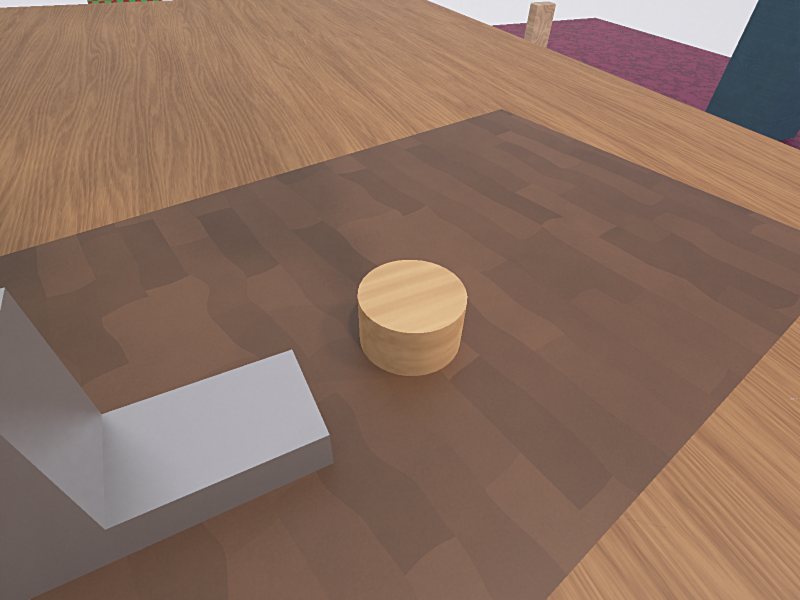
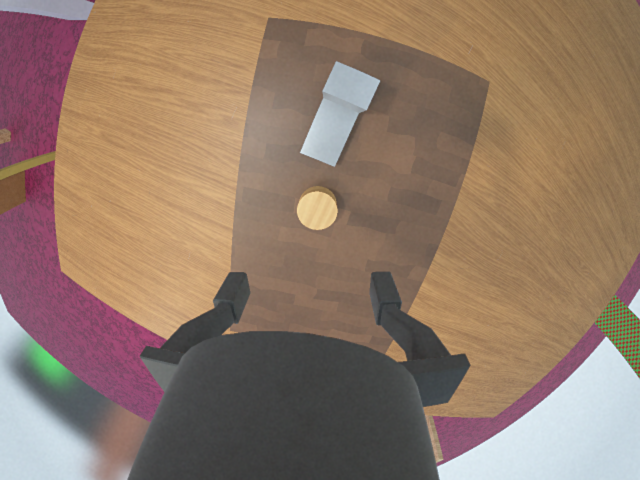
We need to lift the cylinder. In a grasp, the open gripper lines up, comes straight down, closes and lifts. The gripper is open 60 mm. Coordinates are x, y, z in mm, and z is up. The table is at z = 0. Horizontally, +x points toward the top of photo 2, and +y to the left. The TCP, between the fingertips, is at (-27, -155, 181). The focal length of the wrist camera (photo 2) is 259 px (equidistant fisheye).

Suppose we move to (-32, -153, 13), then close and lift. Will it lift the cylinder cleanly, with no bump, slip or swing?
Yes.

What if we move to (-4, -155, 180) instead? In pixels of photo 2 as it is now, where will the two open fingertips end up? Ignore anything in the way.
(242, 242) and (374, 240)

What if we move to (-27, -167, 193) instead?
(269, 299) and (400, 297)
